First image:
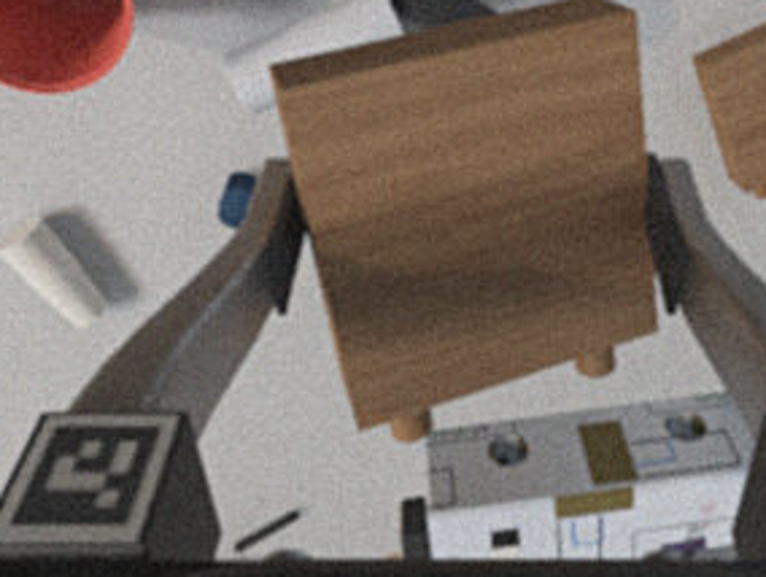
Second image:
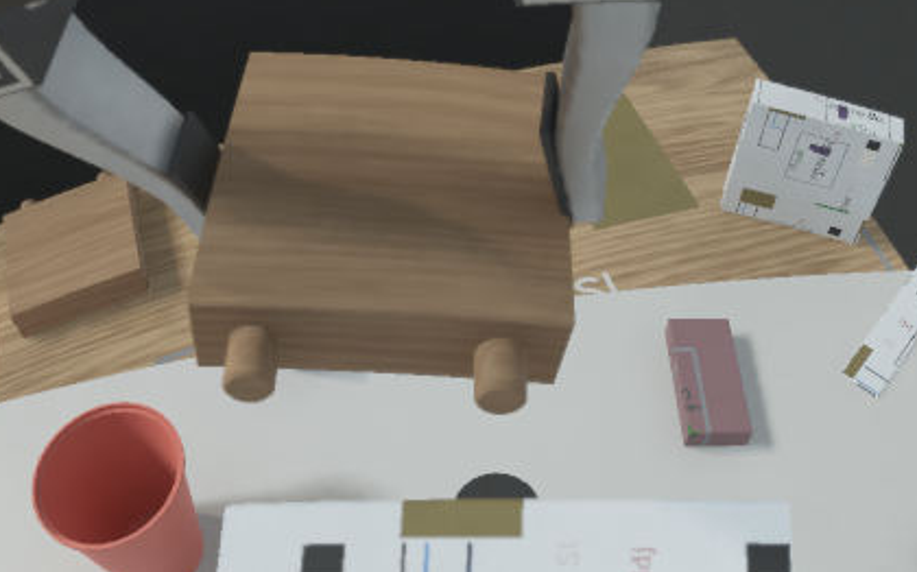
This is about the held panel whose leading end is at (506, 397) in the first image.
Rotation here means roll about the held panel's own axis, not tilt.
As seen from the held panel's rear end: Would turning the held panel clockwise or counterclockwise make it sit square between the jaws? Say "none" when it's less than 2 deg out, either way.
Clockwise
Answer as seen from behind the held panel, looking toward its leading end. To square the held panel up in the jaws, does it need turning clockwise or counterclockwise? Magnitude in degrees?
19 deg clockwise
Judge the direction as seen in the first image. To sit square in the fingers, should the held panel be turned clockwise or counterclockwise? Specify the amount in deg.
19 deg clockwise
